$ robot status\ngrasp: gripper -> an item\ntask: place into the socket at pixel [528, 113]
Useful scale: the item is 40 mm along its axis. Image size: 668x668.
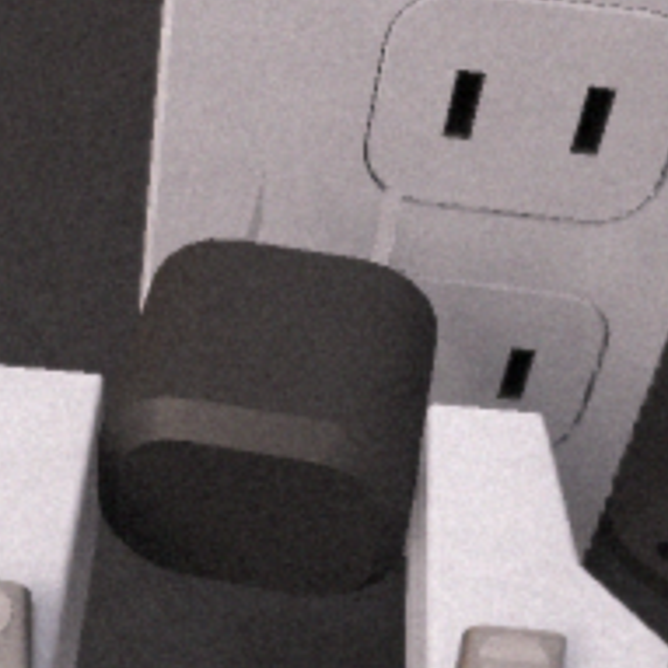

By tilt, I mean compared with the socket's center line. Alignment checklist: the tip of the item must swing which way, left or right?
left

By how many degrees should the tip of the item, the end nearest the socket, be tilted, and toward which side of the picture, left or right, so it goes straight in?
7.1° to the left

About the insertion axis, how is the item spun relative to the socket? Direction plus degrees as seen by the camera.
CCW 2.9°

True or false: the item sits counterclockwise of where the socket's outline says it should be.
True.

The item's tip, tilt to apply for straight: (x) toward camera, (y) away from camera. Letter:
y

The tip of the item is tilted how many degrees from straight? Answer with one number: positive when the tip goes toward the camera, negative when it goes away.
+2.0°

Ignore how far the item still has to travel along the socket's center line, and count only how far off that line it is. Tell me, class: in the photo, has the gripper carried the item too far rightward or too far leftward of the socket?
It has carried it too far leftward.

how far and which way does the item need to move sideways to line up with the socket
20 mm right
